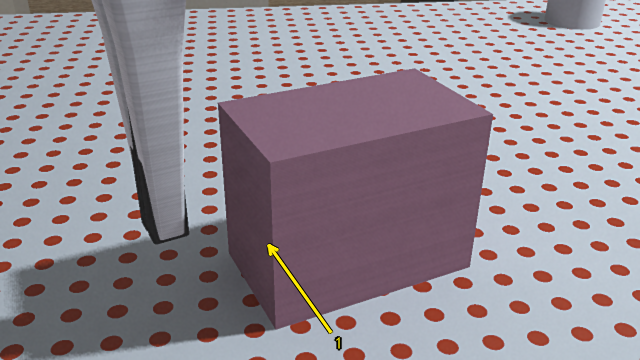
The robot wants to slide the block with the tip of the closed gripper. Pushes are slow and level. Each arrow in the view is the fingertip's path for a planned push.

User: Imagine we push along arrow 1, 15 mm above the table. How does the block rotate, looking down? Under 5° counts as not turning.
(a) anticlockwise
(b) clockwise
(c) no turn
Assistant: b

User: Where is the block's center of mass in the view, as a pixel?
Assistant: (350, 189)
